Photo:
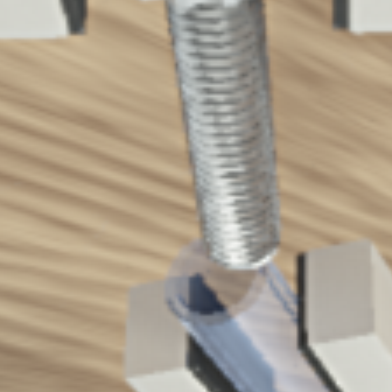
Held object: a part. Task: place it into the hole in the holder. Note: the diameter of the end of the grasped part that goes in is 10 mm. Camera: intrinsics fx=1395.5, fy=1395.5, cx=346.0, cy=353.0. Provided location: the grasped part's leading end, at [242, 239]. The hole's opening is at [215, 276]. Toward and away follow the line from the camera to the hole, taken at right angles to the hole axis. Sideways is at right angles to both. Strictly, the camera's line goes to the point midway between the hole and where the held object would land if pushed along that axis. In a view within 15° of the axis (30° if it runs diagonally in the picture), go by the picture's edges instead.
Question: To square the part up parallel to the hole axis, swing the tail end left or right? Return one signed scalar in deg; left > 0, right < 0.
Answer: +16
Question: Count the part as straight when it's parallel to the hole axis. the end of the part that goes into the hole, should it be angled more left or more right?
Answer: right
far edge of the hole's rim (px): [196, 249]
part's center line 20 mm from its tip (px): [229, 132]
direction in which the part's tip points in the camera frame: [0.00, 0.52, 0.85]
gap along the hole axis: 4.1 mm
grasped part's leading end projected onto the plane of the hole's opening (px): [253, 256]
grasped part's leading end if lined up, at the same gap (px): [203, 259]
